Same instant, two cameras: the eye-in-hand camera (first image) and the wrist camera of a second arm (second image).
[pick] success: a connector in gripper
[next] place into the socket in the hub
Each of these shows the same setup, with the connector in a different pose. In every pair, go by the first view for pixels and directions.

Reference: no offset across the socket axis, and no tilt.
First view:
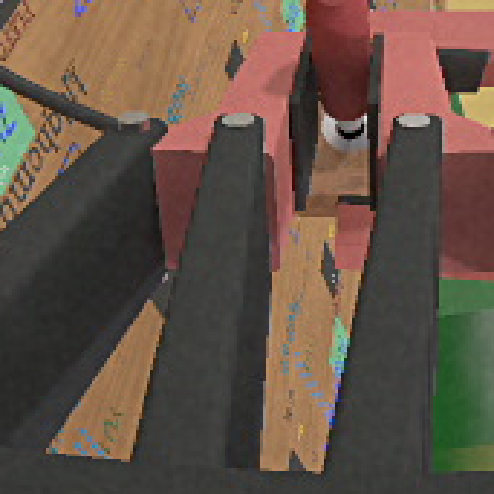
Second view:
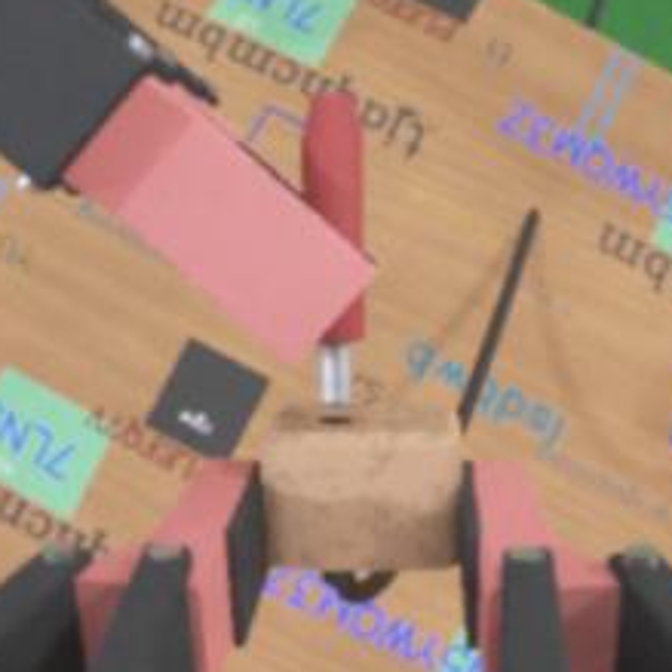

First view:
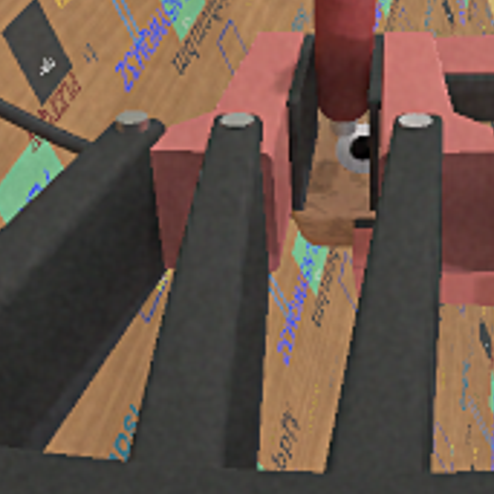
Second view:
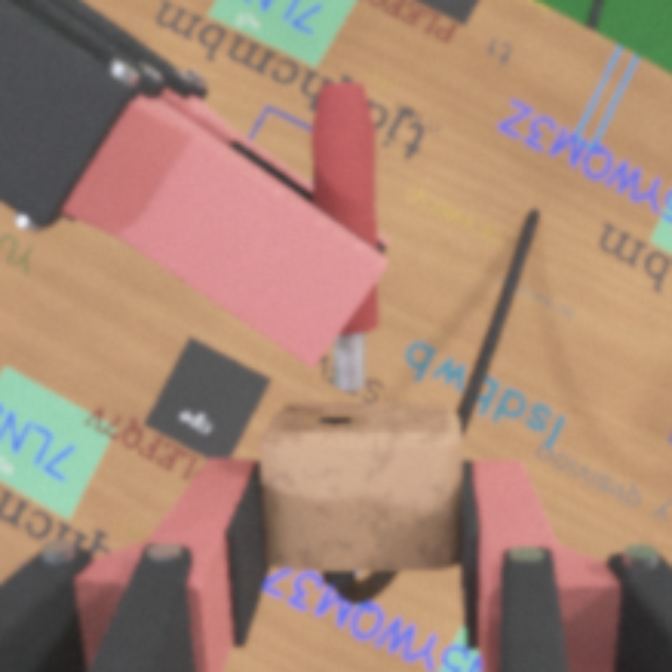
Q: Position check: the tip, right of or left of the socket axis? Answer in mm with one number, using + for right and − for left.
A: -2.8

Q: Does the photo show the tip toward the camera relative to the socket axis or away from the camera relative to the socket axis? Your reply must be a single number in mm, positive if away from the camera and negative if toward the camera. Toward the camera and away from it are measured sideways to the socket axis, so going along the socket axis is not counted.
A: +3.2

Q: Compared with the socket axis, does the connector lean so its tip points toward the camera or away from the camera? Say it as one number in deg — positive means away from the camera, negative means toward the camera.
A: +2.9

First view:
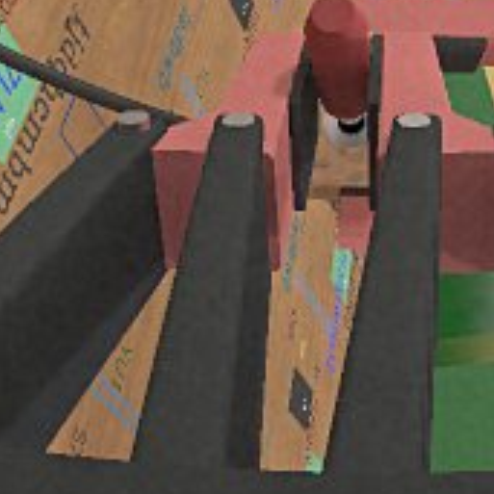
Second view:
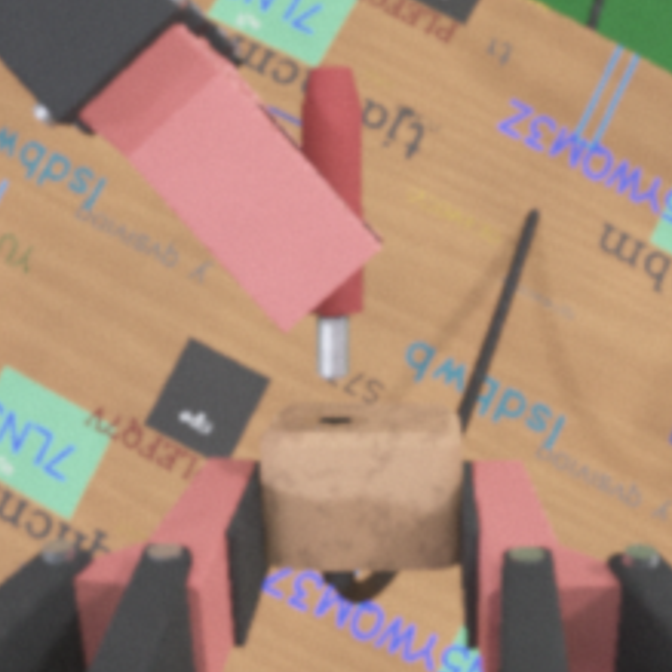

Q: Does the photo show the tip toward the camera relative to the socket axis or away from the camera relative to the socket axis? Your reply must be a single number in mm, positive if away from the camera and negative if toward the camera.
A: -0.2

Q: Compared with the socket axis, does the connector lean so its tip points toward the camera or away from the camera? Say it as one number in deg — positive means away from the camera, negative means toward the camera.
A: 0.0

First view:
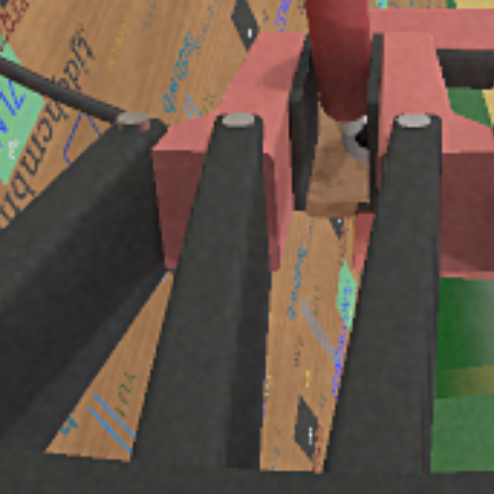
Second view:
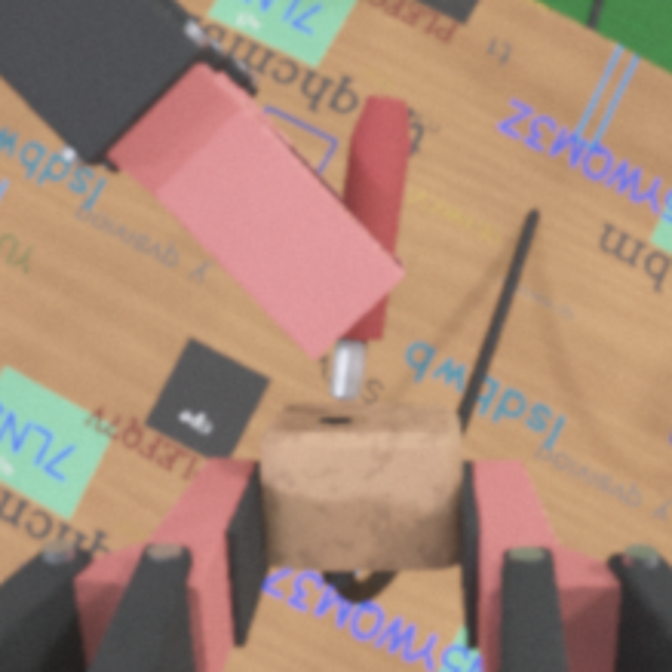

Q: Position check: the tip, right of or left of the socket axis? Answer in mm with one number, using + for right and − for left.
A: -3.6

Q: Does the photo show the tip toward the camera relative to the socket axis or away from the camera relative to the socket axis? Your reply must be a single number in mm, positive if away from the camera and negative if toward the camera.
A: +1.8

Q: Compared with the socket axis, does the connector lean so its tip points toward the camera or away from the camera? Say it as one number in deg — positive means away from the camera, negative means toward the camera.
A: -8.4

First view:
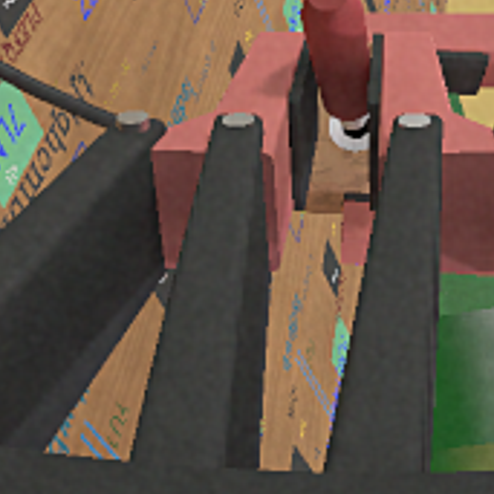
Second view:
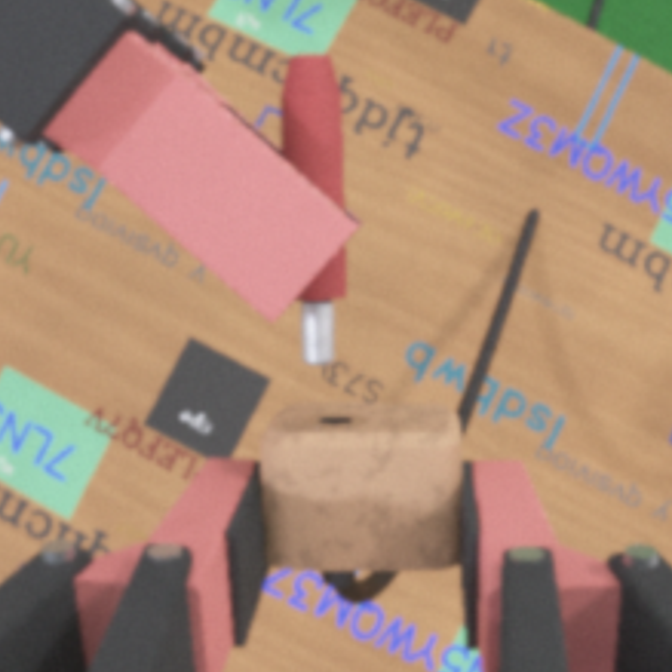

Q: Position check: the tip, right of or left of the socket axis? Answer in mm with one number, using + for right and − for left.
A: -0.5

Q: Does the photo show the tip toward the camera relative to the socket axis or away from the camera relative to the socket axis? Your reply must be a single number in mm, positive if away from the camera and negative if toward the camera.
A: -2.5

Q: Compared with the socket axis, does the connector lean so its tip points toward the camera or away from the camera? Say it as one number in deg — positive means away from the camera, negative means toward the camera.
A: +1.1
